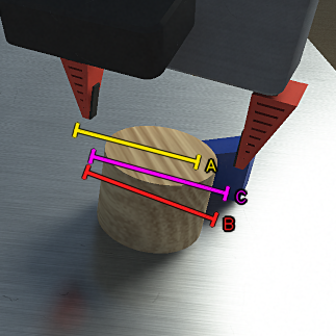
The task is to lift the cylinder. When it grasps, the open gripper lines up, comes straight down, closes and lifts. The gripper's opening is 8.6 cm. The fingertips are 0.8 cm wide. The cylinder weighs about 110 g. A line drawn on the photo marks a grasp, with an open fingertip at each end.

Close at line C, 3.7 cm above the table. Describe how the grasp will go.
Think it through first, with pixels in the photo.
Open fingertips: (92, 156) and (226, 193)
Way in: clear.
The fingers overlap it by 1.4 cm from their tips.
Width at the pads: 6.7 cm
Once gripped, the pads press on it head-on.
Weight: about 110 g
Center of mass: (154, 186), 0.3 cm horizontally from the middle of where it's gripped
The pads can hold that.
Answer: It's held firmly, and lifts cleanly.
